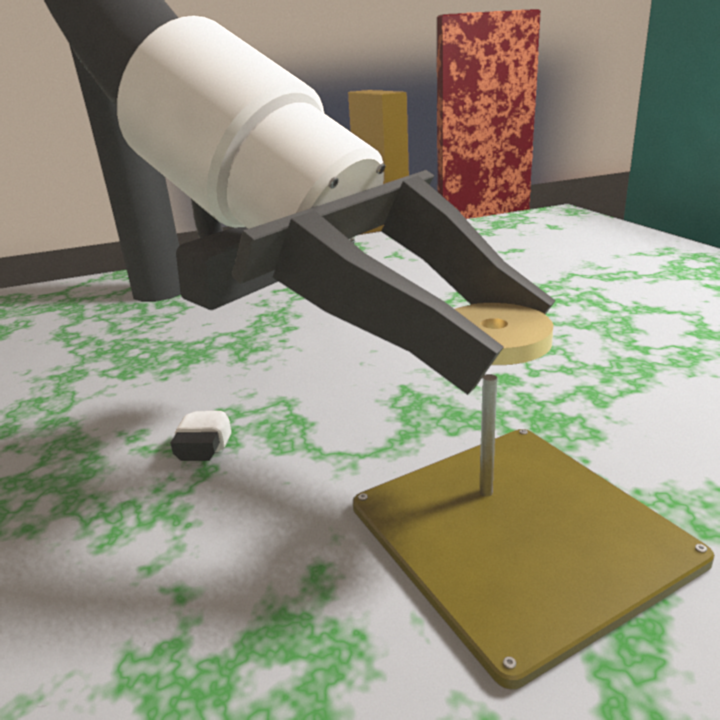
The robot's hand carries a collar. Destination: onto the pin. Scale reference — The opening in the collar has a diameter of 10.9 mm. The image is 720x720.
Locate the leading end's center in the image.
[493, 340]

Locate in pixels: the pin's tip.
[489, 377]

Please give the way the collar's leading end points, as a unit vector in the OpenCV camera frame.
[0.06, 0.90, 0.43]

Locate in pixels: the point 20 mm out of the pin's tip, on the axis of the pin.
[491, 334]

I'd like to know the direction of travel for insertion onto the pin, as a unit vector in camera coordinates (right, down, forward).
[0.07, 0.90, 0.43]

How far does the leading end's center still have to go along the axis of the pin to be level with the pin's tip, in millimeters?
18 mm

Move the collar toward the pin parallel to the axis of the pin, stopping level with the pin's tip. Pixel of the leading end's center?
[492, 379]

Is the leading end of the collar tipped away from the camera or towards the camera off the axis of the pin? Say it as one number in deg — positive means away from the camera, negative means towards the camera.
0

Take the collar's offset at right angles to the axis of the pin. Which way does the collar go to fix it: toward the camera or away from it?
Away from the camera, 2 mm.

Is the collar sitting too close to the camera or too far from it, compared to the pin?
Too close
